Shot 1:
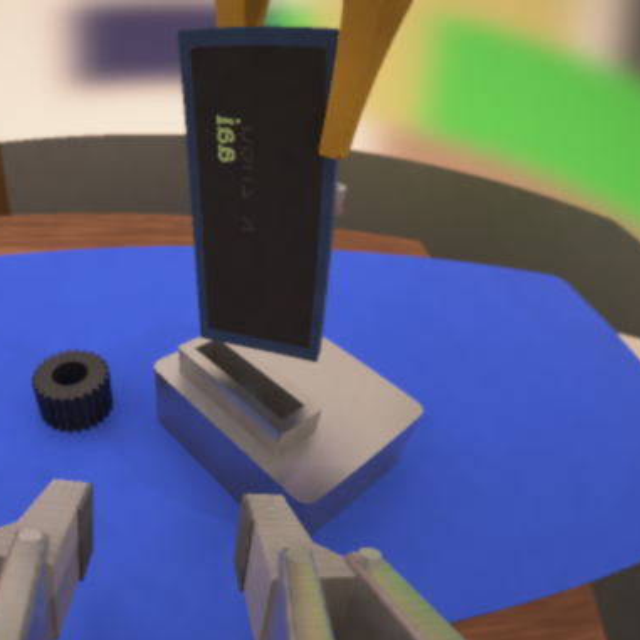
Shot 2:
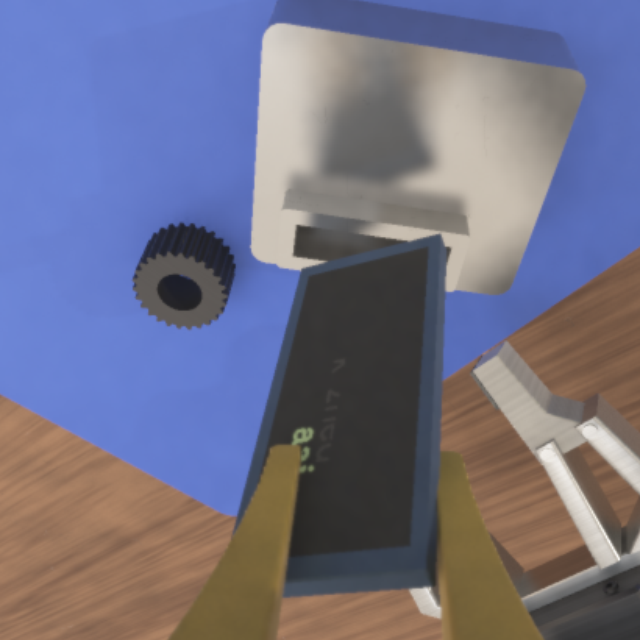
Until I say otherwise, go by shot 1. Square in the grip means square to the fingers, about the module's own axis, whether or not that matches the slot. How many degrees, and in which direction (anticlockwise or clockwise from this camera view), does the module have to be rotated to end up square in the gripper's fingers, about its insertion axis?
21°, clockwise

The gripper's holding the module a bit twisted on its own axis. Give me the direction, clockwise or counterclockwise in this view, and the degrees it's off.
Counterclockwise, 21°

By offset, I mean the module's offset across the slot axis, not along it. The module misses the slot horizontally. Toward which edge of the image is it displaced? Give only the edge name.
right

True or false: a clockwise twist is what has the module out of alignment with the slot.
False

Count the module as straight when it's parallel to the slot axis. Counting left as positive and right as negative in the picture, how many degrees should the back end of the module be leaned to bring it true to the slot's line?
-5°

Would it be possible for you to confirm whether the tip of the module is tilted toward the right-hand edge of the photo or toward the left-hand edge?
It is tilted toward the right-hand edge.

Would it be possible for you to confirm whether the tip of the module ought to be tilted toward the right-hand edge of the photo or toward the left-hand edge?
It ought to be tilted toward the left-hand edge.

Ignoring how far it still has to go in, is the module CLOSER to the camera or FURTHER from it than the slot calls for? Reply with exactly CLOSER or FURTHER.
FURTHER

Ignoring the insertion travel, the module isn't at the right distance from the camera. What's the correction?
Bring it closer to the camera.
